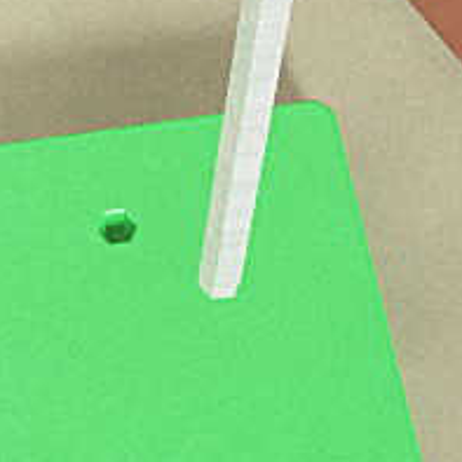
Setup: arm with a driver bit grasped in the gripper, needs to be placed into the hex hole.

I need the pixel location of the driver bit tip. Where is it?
[219, 282]
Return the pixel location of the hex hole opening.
[117, 226]
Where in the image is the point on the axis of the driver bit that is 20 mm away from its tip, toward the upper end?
[241, 148]
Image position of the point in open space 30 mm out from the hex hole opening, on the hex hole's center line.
[106, 56]
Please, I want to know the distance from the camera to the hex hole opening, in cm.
24.5 cm
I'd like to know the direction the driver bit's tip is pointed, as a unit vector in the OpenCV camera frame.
[0.00, 0.63, 0.78]
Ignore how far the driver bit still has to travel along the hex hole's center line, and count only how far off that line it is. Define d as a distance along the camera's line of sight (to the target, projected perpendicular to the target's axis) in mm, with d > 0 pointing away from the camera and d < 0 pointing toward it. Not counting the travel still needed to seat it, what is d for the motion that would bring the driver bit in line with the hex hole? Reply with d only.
27.7
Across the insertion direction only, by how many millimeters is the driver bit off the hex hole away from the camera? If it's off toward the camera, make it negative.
-27.7 mm
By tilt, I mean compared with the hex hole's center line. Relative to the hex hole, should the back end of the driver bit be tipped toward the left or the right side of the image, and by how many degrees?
Toward the left side, 5 degrees
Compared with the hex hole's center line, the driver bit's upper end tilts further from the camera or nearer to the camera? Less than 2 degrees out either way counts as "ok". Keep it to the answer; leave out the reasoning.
ok
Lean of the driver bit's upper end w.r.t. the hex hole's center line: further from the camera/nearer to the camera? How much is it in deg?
0 degrees
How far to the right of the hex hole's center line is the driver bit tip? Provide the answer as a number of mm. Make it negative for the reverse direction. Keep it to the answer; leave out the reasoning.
8.7
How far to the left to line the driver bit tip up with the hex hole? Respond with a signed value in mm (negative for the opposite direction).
8.7
